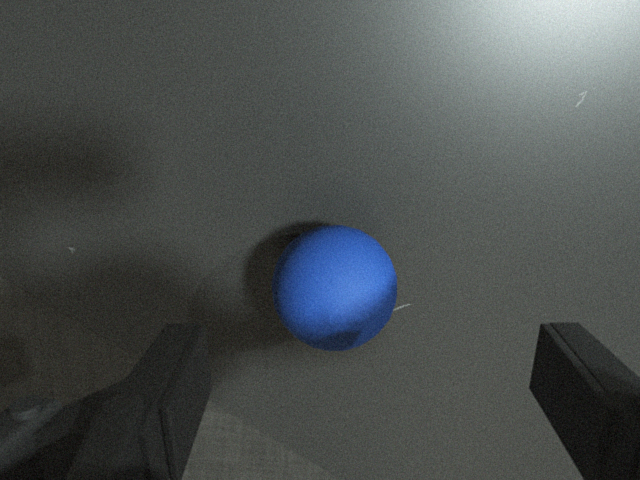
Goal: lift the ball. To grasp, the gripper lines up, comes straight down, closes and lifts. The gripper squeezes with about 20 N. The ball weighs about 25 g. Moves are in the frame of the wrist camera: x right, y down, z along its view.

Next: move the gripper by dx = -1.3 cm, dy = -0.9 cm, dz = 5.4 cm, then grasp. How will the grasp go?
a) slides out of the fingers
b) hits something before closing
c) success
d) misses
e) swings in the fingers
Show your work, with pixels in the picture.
Open fingertips: [206, 292] and [424, 291]
Their height above the table: 2.5 cm
Way in: clear.
The fingers overlap it by 1.8 cm from their tips.
Width at the pads: 4.1 cm
Once gripped, the pads press on it about 10° from head-on.
Weight: about 25 g
Center of mass: [334, 287], 0.1 cm horizontally from the middle of where it's gripped
The pads can hold that.
Answer: c

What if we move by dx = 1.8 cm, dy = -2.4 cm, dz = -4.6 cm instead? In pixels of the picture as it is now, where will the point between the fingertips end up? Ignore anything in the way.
[544, 259]

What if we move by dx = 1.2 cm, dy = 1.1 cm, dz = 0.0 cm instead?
[424, 404]
